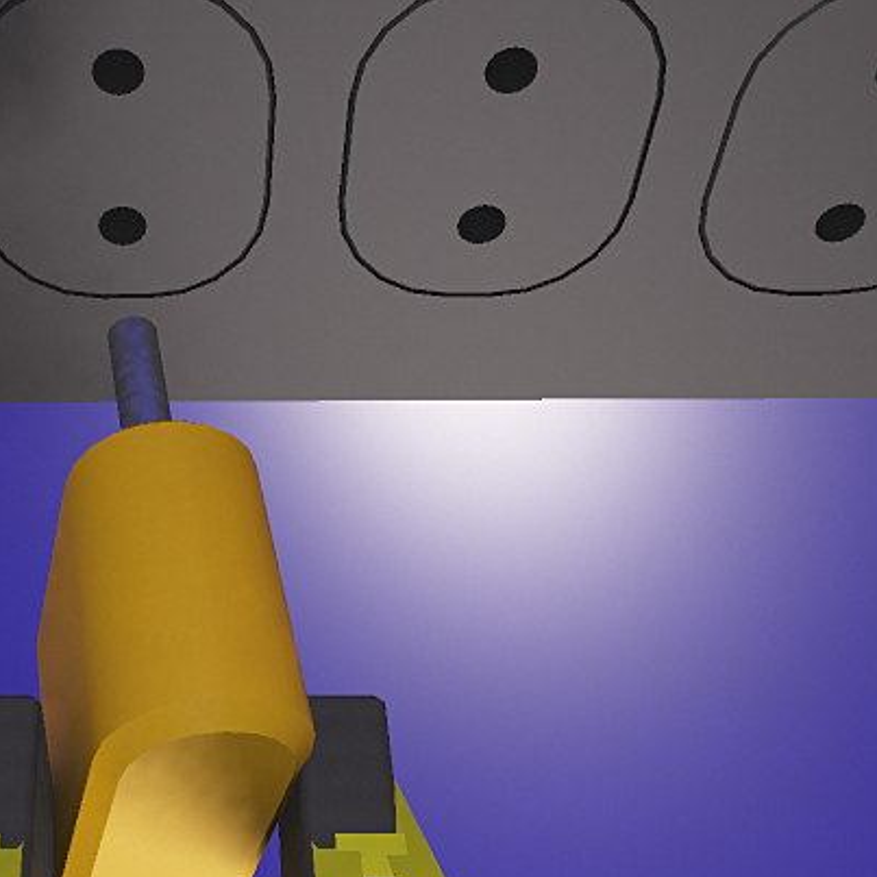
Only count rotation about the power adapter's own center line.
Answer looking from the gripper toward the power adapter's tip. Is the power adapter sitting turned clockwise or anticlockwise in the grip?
Clockwise
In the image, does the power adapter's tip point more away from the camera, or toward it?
Away
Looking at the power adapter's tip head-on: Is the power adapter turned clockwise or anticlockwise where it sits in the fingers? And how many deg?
10 deg anticlockwise
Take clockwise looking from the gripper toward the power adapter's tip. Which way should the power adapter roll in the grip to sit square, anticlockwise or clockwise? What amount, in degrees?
10 deg anticlockwise
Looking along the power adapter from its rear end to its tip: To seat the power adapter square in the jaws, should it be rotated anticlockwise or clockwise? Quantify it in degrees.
10 deg anticlockwise
